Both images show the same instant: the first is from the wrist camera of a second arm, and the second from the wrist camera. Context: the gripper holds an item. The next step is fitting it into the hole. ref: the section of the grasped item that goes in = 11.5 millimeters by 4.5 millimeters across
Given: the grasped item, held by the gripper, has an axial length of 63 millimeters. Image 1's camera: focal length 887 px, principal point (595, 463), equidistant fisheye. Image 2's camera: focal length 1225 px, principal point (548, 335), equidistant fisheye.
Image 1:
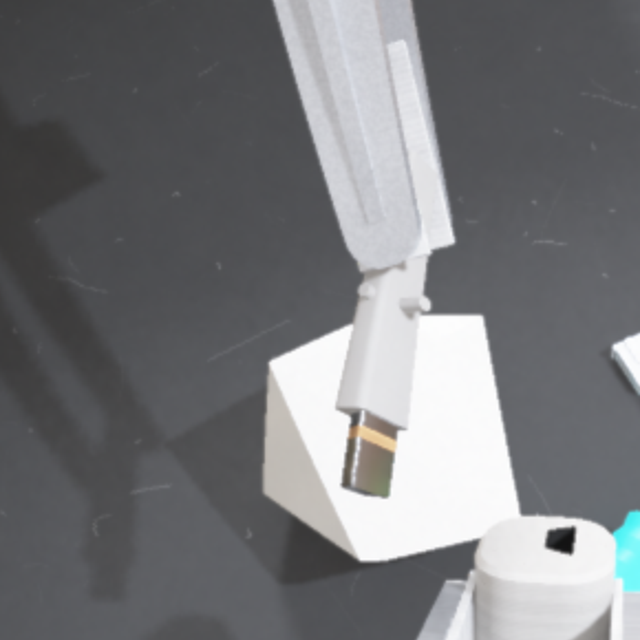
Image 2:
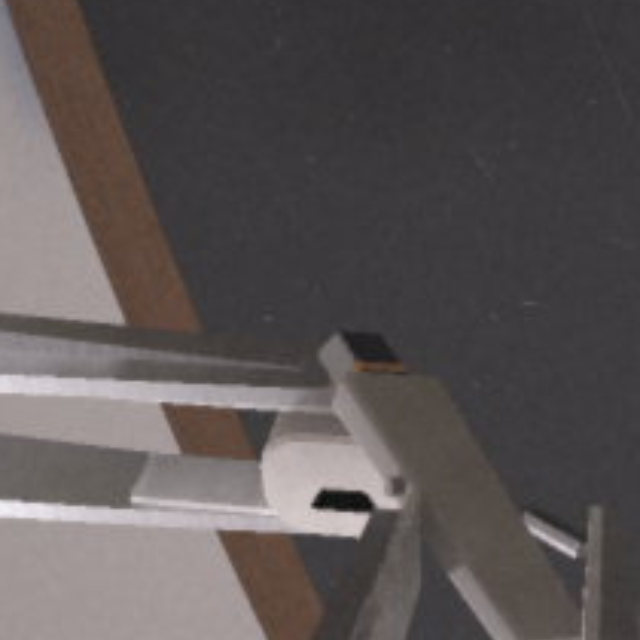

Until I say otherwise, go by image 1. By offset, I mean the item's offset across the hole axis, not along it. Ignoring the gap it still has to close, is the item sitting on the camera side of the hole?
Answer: No
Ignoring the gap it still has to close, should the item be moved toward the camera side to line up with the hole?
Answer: Yes
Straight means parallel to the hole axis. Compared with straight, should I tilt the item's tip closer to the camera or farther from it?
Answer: Farther from the camera.
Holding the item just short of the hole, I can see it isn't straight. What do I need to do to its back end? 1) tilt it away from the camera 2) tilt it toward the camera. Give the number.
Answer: 2
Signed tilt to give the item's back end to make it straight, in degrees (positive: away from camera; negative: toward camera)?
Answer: -30°
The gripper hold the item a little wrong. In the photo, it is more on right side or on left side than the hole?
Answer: Left side
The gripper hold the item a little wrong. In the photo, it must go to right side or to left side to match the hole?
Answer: Right side
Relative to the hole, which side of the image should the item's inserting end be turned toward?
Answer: Right
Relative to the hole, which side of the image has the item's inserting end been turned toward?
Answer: Left
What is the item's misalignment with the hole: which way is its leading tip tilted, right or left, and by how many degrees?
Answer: Left, 7 degrees
